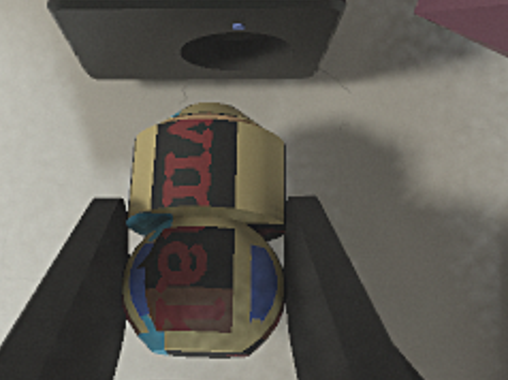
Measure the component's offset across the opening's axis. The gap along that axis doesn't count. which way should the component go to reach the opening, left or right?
right
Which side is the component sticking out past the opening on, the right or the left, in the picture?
left
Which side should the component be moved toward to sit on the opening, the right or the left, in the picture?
right
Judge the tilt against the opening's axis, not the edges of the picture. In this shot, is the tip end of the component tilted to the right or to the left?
It's tilted to the right.
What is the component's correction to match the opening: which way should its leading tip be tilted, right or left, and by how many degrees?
Left, 2 degrees
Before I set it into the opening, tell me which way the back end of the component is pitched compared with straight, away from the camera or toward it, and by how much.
Toward the camera by 9°
